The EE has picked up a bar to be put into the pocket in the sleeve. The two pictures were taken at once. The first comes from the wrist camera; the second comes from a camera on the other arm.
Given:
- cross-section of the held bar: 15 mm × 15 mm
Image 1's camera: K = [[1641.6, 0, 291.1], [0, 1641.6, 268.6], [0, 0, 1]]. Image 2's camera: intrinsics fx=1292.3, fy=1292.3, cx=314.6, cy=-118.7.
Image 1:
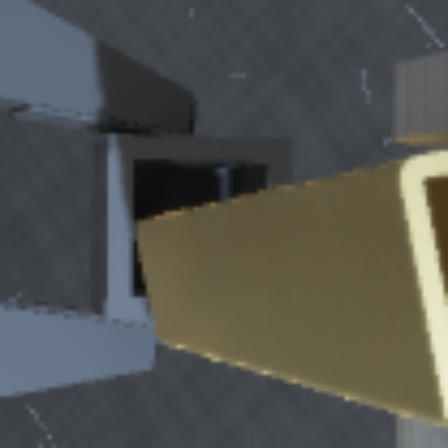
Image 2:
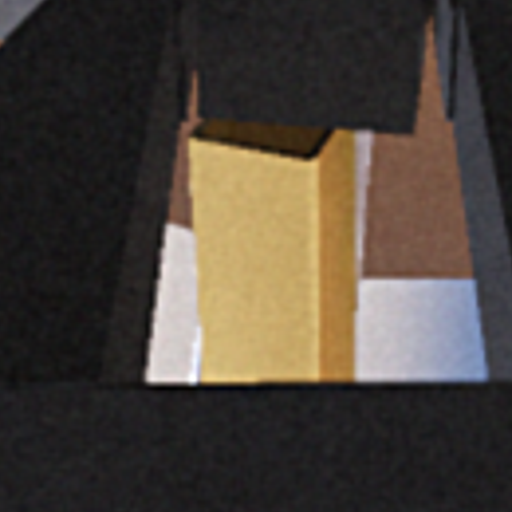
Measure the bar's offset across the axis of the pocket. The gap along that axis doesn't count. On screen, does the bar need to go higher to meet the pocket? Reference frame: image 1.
Yes
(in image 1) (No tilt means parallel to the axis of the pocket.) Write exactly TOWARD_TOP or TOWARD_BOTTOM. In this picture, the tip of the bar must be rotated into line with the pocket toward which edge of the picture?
TOWARD_TOP
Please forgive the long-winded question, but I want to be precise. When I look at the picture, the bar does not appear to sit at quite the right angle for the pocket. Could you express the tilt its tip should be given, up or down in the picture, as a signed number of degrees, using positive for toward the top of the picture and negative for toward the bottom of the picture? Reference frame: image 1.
+2°
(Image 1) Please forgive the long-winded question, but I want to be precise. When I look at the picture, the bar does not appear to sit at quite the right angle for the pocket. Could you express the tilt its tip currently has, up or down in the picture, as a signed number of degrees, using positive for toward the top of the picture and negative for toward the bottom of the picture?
-2°
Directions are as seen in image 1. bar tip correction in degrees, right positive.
2
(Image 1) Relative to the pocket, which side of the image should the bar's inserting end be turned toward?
Right
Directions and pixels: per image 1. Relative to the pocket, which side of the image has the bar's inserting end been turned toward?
Left
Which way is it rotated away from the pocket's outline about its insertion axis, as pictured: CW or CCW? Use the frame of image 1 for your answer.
CCW
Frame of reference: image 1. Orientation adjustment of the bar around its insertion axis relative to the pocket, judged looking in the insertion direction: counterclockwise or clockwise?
clockwise
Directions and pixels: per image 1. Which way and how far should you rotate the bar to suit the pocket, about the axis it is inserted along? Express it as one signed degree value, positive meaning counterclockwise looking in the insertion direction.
-12°
